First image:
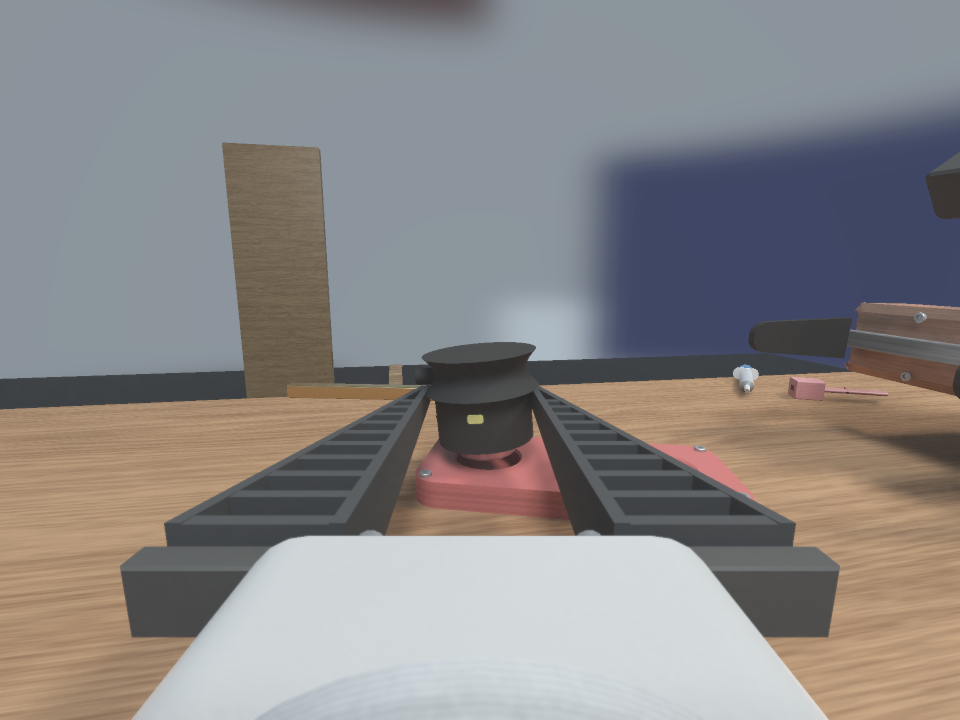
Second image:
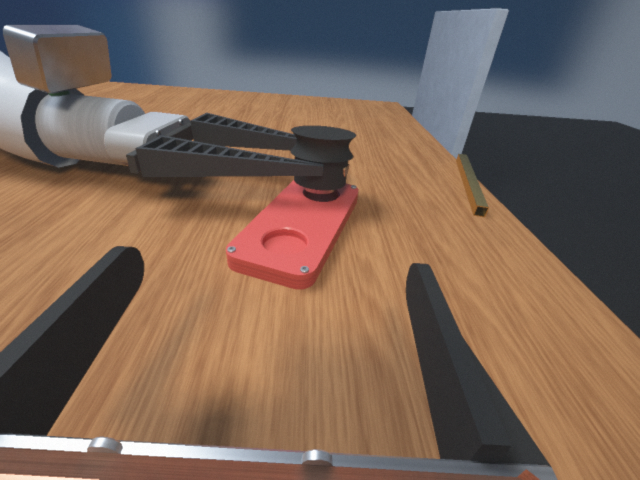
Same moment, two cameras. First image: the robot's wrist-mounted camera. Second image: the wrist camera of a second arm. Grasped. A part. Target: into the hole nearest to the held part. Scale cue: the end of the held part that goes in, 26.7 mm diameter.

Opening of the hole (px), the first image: (488,455)
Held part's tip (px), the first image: (487,449)
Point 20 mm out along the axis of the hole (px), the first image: (488,413)
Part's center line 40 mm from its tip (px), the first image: (479,362)
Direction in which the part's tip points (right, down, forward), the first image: [0.09, 0.98, 0.18]
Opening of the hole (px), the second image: (321,193)
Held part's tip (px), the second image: (319,188)
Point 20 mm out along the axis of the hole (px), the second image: (323,170)
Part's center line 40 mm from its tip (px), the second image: (323,138)
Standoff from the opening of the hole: 4 mm
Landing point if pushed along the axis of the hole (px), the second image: (318,192)
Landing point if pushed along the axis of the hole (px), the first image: (487,457)
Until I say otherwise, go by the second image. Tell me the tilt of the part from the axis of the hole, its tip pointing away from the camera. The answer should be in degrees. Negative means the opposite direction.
-5.0
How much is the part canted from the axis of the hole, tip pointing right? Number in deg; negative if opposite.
-0.4
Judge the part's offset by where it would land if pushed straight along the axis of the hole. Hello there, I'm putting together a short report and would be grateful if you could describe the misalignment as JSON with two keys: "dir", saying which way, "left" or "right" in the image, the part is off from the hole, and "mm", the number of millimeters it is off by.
{"dir": "left", "mm": 2}
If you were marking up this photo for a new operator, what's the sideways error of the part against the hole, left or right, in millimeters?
Left, 2 mm
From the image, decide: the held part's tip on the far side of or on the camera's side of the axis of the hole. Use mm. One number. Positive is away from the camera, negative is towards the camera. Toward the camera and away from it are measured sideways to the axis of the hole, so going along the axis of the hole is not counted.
1
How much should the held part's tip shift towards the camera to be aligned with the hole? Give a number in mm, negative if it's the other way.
1
